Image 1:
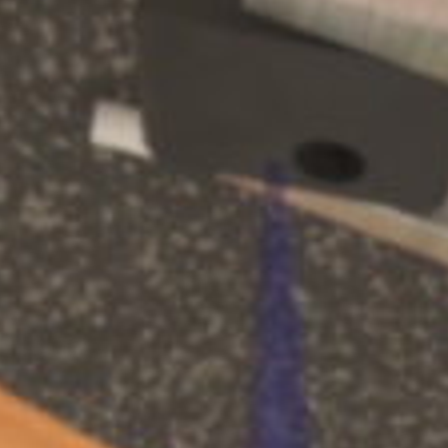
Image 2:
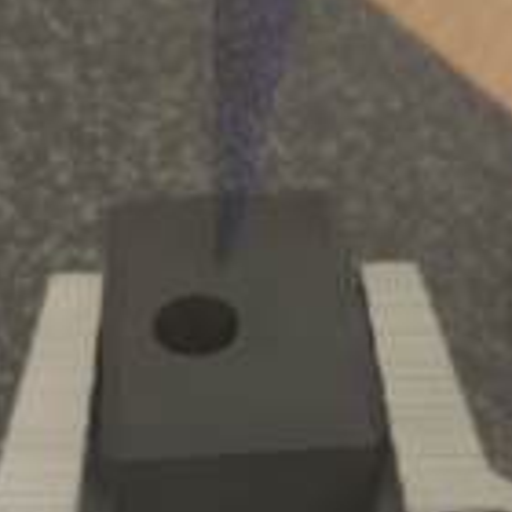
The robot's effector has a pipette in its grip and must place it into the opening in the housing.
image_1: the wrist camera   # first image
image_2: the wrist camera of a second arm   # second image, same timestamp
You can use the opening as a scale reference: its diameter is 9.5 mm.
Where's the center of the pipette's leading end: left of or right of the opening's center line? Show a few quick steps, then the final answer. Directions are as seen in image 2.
Tip at [223, 258], opening at [196, 324]
Gap along the axis ≈ 3.6 mm
Pushed straight in, it lands at [223, 282]
Its miss has a component of 29.6 px right
Scale that way ≈ 9.04 px/mm
Offset = 29.6 / 9.04 = 3.3 mm
Answer: right

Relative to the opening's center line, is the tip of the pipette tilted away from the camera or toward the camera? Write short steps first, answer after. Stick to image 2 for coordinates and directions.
If it were straight, the pipette would be seen about 48° from end-on
It's seen about 38° from end-on
Its tail end leans 48 - 38 = 10° toward the camera, so its tip points away from the camera
Answer: away

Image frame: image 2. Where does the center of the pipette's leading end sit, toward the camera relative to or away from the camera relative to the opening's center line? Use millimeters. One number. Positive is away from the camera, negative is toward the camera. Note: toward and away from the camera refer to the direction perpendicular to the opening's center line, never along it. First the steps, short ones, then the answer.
Image 2: tip at [223, 258], opening at [196, 324]
Image 1: tip at [273, 165], opening at [329, 162]
Let g be the gap along the axis, d the offset away from image 2's camera, and s the offset to the right in image 2
s ≈ 3.3 mm
In image 2 it looks 7.2 mm out along the axis: 0.7 g + 0.71 d - 0.01 s = 7.2
In image 1 it looks -6.5 mm across the axis (right is positive): -1.0 d + 0.02 s = -6.5
Solving: g = 3.7 mm, d = 6.6 mm
Answer: 6.6
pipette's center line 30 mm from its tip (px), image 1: [276, 397]
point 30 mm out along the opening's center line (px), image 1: [284, 392]
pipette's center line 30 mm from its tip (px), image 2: [250, 48]
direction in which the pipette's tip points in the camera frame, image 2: [-0.08, 0.53, 0.85]
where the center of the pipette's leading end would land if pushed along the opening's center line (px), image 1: [279, 137]
